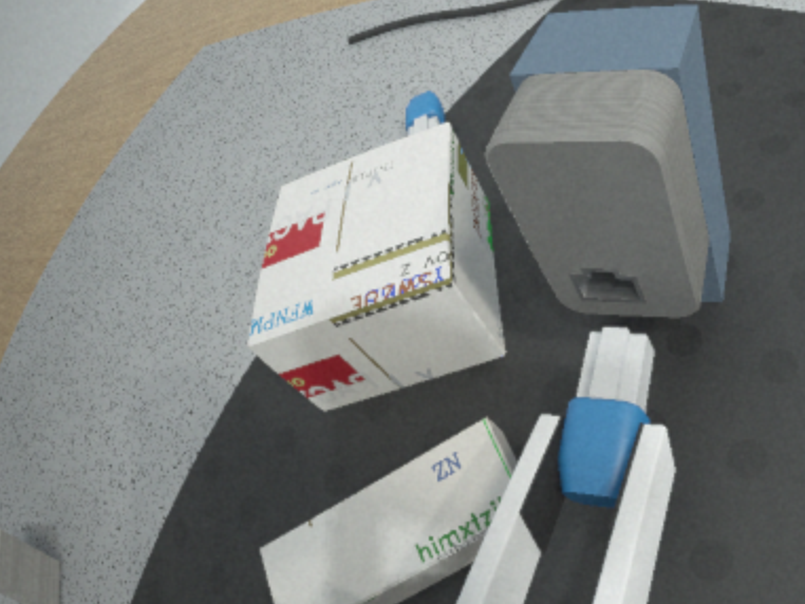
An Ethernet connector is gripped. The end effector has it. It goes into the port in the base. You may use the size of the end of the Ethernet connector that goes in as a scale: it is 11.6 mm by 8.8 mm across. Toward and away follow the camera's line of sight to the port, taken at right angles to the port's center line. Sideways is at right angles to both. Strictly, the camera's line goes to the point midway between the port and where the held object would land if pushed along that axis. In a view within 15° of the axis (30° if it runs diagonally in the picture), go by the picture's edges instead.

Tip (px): x=622, y=341
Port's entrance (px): x=607, y=288
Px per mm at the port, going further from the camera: 2.6
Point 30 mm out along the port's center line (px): x=577, y=427
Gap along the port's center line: 9 mm
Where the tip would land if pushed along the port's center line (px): x=630, y=302
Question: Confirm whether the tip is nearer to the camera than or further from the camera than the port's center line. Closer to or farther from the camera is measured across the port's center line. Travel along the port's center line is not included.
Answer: Further
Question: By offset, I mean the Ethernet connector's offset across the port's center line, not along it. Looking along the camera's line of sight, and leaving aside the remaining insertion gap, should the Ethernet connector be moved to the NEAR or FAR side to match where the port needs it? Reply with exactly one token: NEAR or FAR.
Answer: NEAR
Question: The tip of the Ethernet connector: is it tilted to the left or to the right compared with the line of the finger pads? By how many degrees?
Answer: Left, 0.2°
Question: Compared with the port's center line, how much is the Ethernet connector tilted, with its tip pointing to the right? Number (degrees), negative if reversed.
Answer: 0.0
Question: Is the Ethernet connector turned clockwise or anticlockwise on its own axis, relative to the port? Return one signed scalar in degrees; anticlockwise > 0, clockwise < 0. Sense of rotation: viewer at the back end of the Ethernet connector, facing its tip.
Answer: 0.0
